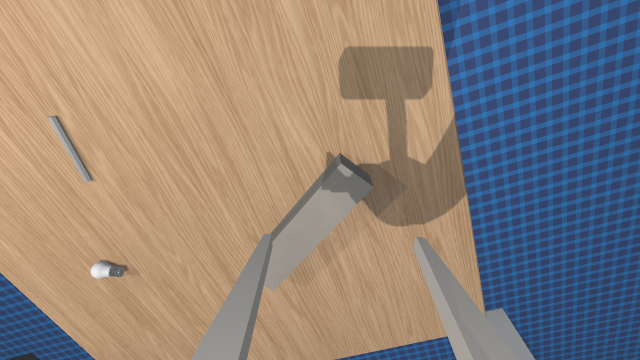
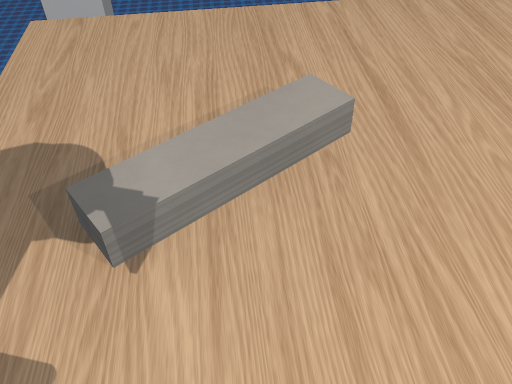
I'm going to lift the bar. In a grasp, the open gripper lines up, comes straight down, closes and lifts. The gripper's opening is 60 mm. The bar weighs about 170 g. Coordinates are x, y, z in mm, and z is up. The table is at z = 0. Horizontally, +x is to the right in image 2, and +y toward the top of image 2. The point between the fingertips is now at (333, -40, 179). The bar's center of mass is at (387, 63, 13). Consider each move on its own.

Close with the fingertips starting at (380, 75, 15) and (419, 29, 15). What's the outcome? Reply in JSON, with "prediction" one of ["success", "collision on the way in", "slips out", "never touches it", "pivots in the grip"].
{"prediction": "collision on the way in"}

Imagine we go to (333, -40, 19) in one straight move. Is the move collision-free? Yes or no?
Yes

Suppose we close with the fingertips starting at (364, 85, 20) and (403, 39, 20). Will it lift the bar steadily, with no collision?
Yes.

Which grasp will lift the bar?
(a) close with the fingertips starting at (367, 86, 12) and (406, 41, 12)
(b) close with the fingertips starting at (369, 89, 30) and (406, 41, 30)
(a)

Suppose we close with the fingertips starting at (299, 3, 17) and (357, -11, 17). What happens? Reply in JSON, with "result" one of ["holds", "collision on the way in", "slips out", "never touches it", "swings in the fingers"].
{"result": "slips out"}

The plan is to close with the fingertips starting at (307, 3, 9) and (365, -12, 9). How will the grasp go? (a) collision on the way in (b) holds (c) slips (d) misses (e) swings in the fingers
c

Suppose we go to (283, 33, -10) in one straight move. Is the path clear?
No.

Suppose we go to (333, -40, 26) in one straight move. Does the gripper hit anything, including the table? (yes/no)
no

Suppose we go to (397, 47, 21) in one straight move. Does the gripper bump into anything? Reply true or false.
true

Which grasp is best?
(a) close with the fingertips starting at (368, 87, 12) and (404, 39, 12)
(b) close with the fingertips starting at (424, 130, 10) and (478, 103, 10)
(a)
